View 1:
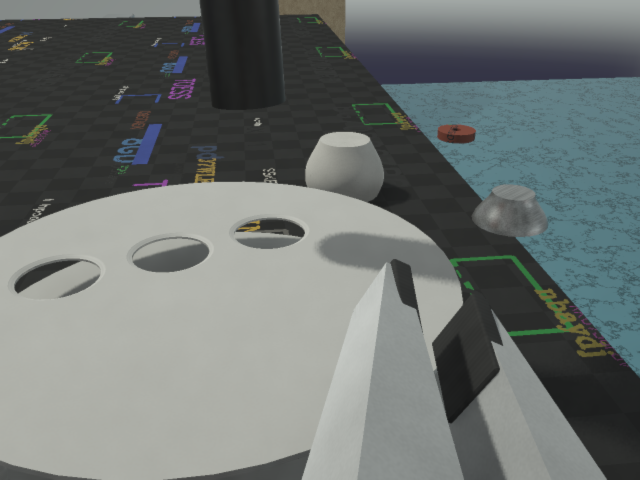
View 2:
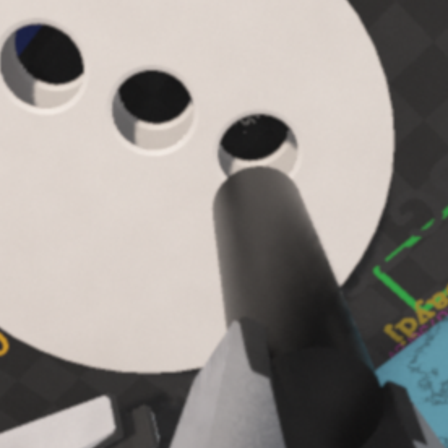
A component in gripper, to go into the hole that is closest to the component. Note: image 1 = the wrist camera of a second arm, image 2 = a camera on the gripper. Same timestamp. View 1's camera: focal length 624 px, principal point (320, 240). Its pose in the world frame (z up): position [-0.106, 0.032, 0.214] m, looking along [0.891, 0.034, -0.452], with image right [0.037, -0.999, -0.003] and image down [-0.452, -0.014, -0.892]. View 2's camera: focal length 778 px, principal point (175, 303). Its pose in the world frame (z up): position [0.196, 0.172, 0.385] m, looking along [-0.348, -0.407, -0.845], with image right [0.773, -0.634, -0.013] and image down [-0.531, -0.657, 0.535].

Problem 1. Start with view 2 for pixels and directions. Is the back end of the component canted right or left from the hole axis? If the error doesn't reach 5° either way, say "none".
none

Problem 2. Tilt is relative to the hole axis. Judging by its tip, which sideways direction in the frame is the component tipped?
Left

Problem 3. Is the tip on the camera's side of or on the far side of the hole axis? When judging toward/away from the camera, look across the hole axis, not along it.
Camera's side

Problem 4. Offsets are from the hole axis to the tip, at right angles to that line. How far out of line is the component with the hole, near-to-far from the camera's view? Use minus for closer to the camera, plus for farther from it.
-5 mm

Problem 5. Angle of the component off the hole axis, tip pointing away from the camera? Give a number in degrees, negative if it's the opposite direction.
4.1

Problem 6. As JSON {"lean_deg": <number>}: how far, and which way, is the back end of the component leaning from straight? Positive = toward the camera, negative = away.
{"lean_deg": 4.1}

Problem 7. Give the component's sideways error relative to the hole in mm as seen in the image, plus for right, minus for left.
-4 mm

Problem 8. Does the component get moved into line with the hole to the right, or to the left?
right

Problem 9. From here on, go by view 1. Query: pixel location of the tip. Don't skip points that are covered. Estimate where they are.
(248, 102)

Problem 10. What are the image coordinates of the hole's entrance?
(269, 230)

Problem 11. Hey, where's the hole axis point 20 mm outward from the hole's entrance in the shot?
(267, 189)

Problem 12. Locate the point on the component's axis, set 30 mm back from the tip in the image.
(241, 24)

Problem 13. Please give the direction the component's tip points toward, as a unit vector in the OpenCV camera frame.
[0.05, 0.92, 0.40]

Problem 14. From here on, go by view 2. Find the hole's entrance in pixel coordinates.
(258, 153)

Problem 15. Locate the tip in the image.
(257, 209)

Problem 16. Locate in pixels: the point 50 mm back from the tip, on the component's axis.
(274, 274)

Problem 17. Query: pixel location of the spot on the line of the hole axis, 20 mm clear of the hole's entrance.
(262, 173)

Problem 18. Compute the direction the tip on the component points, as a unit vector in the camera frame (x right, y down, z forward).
[0.00, -0.47, 0.88]

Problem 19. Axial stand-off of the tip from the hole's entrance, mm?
58 mm

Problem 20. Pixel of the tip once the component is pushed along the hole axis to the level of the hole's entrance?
(245, 145)

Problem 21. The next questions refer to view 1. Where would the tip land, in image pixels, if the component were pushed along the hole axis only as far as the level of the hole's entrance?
(255, 231)

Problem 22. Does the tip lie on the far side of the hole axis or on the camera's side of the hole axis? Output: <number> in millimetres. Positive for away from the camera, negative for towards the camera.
-1
